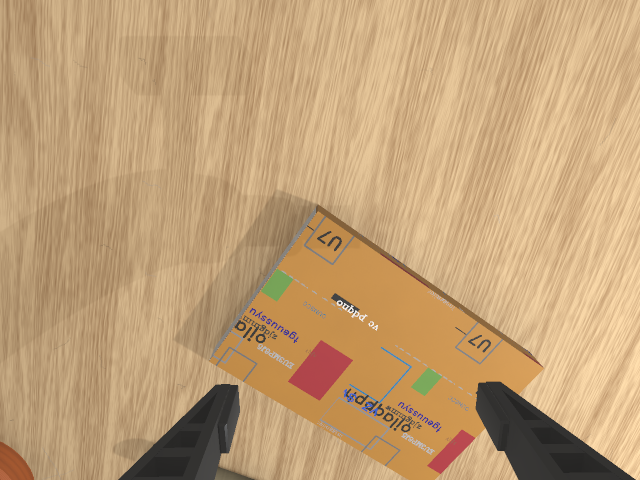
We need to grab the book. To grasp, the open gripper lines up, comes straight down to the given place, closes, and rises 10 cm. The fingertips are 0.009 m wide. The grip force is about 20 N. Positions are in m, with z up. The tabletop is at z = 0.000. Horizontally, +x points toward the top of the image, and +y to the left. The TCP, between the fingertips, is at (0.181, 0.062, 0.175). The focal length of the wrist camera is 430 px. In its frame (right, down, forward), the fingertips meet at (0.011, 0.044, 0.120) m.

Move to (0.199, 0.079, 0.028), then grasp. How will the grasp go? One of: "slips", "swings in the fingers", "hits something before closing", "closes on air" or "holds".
closes on air

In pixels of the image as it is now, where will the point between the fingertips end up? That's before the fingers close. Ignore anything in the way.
(308, 215)

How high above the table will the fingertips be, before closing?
0.028 m

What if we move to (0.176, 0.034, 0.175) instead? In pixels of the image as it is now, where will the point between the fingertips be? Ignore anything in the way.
(456, 413)

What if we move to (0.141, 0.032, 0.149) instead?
(433, 446)
